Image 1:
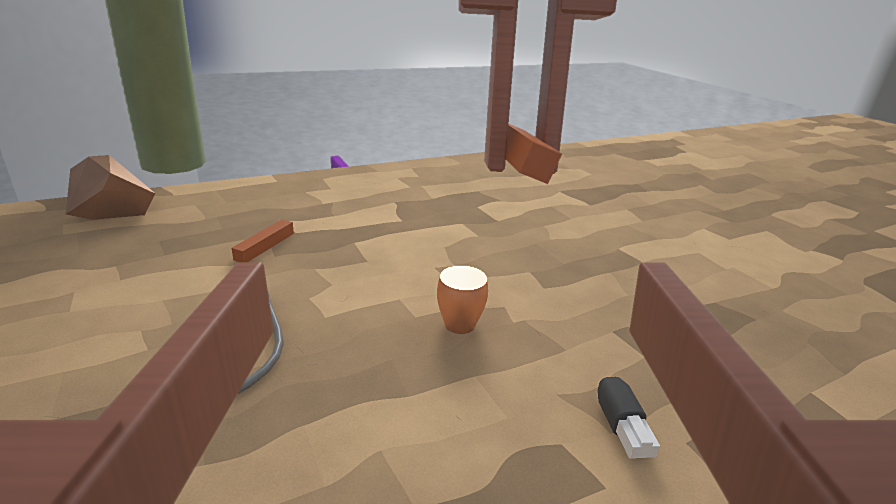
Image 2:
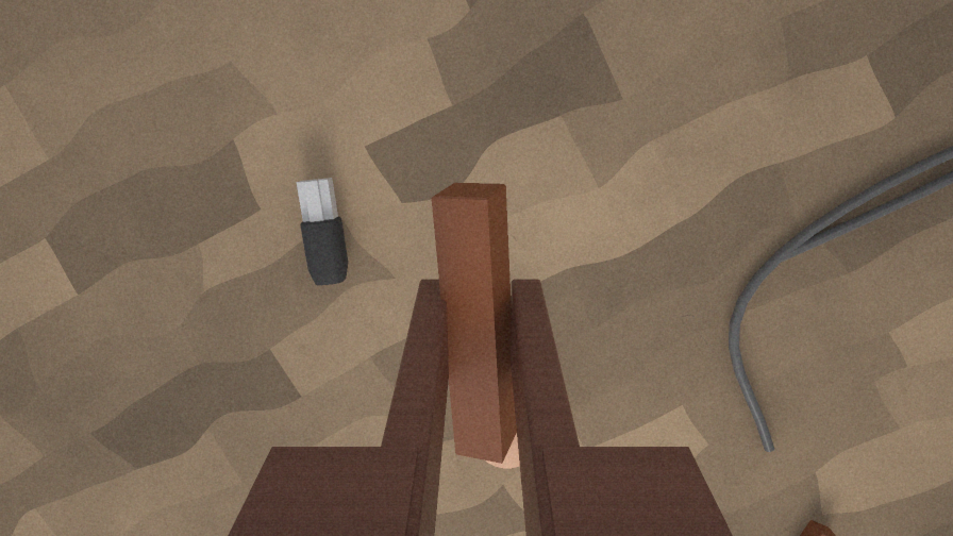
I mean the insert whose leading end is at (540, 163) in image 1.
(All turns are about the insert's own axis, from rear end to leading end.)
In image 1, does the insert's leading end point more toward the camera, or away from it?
toward
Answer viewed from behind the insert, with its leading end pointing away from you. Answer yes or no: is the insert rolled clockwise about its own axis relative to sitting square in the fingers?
no
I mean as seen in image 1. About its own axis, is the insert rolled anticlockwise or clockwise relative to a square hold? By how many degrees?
clockwise, 20°
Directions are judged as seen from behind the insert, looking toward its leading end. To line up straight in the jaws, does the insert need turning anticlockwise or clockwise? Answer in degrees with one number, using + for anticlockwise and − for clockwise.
-20
